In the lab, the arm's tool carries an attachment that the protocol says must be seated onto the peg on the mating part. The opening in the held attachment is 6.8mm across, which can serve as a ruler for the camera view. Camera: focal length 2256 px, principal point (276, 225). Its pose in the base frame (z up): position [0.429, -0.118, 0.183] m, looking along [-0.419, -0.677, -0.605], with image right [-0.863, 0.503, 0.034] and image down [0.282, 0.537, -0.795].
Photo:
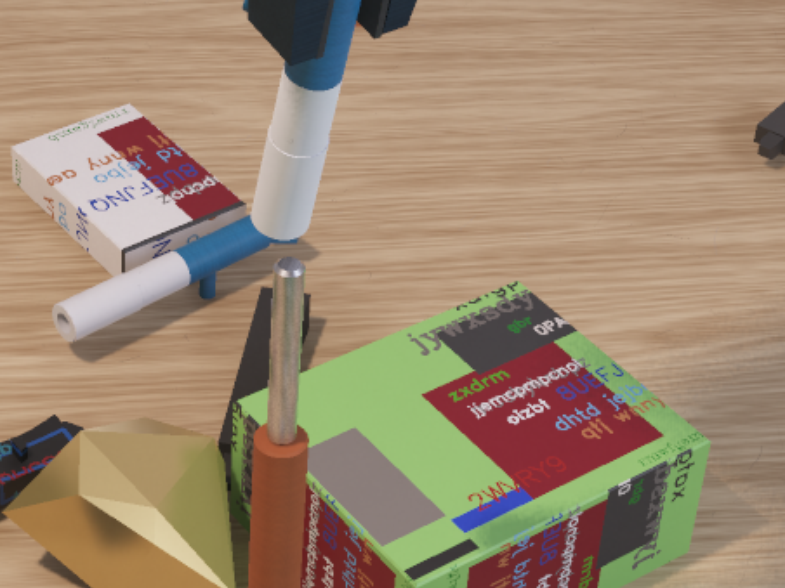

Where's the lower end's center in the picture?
(280, 219)
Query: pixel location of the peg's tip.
(289, 264)
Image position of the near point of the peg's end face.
(289, 271)
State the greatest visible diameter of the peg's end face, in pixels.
23
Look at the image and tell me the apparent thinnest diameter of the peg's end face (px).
14
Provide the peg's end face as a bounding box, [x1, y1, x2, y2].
[278, 256, 301, 271]
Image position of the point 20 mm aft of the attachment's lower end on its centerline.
(295, 151)
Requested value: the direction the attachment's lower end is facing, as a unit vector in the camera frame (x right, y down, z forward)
[-0.15, 0.68, 0.72]
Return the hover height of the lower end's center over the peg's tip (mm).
4.7
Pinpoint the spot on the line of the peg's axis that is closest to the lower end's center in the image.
(290, 245)
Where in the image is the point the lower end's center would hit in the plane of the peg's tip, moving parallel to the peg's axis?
(279, 237)
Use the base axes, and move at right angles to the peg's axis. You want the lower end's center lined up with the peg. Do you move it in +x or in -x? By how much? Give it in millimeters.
2.7 mm +x
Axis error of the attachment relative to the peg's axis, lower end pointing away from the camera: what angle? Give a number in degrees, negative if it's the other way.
9
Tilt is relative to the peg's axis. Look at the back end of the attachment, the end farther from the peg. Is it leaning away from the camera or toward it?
Toward it
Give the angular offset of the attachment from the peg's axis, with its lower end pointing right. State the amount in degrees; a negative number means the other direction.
-7
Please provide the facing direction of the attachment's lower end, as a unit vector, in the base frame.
[0.02, -0.20, -0.98]
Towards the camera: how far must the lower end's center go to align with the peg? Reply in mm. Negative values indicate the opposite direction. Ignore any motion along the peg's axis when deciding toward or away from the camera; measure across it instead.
8.9
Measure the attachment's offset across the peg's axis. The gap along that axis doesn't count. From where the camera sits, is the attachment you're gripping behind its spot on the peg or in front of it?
Behind
